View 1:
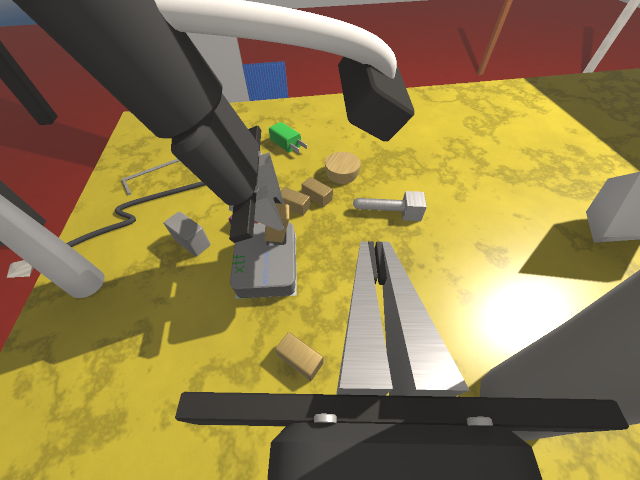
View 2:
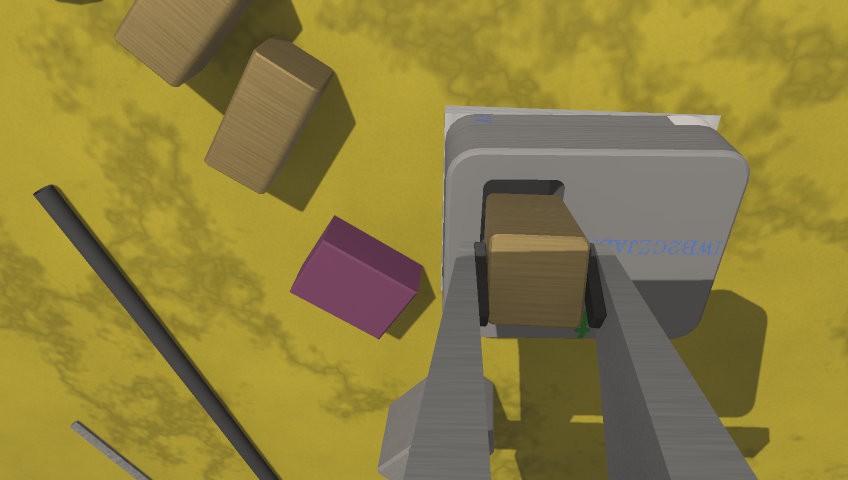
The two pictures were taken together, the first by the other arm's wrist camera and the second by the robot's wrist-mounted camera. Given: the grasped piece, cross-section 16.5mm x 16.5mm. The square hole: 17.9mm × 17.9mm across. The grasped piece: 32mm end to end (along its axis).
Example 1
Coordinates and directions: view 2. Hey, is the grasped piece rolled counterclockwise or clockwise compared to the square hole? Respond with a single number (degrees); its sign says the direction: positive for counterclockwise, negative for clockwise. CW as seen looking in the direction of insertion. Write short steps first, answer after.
Across its tip, its midline runs from (486, 228) to (557, 231)
Matched to the square hole, that would run from (486, 228) to (557, 231)
So it's rolled about 0°
Answer: 0
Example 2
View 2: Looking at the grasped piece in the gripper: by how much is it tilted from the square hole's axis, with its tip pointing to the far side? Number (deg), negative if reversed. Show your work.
If it were straight, the grasped piece would be seen about 33° from end-on
It's seen about 17° from end-on
Its rear end leans 33 - 17 = 16° to the near side, so its tip points to the far side
Answer: +16
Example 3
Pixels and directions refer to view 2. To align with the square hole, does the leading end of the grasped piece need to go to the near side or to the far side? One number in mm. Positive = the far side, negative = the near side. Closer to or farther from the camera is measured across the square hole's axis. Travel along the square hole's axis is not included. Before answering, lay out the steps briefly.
View 2: tip at (522, 230), square hole at (521, 215)
View 1: tip at (274, 234), square hole at (276, 236)
Let g be the gap along the axis, d the offset away from view 2's camera, and s the offset to the right in view 2
s ≈ -0.6 mm
In view 2 it looks 3.3 mm out along the axis: 0.52 g + 0.85 d = 3.3
In view 1 it looks -1.6 mm across the axis (right is positive): -1.0 d + 0.07 s = -1.6
Solving: g = 3.8 mm, d = 1.6 mm
Answer: -1.6
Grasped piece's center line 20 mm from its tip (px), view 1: (277, 220)
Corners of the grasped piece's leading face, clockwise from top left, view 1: (265, 226), (282, 228), (282, 242), (264, 240)
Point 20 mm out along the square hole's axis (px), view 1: (273, 223)
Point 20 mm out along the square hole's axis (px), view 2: (533, 266)
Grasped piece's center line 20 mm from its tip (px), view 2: (530, 259)
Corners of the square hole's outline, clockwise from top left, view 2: (483, 179), (566, 180), (555, 248), (479, 247)
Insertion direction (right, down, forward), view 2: [0.02, -0.54, 0.84]
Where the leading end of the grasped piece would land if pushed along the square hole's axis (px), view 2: (519, 221)
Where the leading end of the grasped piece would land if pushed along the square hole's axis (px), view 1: (274, 236)
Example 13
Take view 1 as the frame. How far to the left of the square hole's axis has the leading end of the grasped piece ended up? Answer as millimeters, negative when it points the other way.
+1.6
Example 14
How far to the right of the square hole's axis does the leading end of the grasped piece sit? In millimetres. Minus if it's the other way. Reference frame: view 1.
-1.6
